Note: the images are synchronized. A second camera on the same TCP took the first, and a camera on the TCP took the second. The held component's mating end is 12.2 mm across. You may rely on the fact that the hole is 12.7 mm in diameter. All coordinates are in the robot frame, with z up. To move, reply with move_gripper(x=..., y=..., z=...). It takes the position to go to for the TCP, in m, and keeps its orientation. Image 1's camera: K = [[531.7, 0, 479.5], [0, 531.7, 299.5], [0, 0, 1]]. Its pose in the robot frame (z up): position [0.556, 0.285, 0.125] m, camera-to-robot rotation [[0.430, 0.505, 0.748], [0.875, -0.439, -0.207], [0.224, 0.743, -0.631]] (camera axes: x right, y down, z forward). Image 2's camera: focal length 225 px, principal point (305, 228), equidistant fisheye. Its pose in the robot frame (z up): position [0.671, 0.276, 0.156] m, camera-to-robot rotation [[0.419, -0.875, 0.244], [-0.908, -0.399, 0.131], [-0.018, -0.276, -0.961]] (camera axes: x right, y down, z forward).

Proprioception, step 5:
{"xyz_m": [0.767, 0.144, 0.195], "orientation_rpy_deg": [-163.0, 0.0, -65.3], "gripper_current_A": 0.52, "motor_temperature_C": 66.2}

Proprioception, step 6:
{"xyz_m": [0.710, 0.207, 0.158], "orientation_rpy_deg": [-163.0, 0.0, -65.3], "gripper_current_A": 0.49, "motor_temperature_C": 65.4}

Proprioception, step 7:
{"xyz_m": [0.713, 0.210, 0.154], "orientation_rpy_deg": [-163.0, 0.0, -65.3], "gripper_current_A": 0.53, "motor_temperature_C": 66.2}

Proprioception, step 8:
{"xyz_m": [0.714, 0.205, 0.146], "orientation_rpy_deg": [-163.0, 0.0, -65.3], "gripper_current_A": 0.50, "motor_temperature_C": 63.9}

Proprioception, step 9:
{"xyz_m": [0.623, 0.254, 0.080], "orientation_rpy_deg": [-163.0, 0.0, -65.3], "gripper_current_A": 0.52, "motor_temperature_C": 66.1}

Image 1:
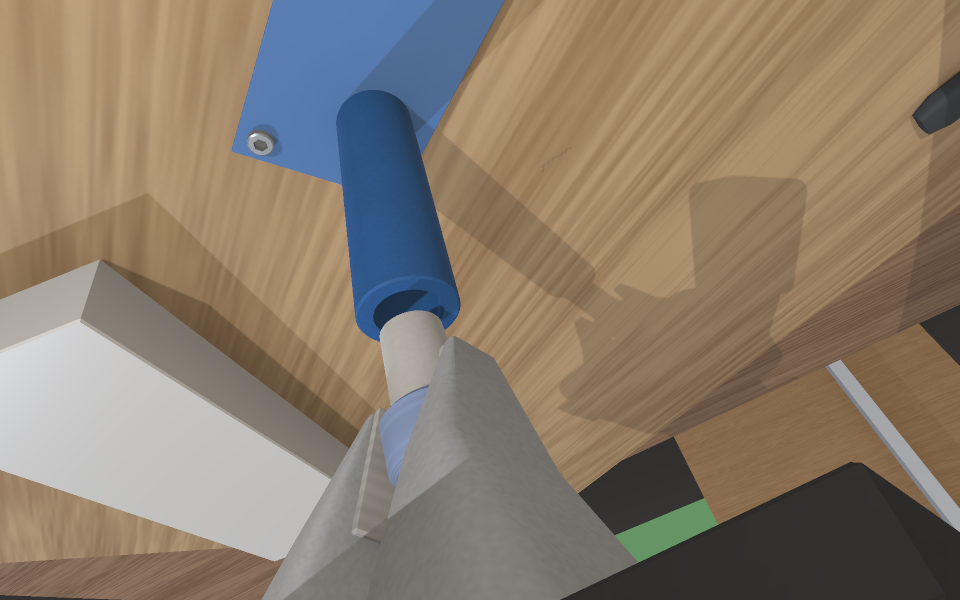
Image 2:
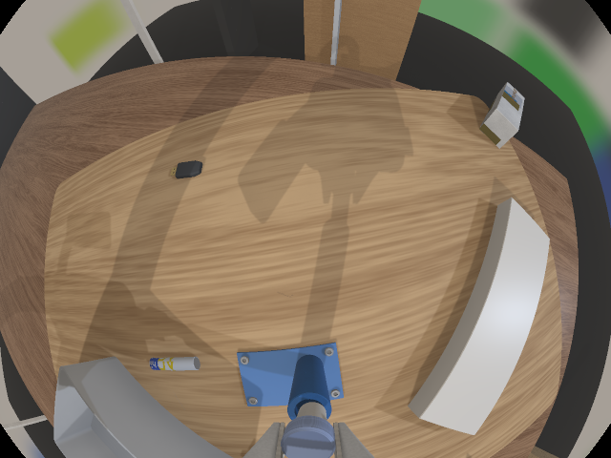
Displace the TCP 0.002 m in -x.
move_gripper(x=0.621, y=0.254, z=0.080)
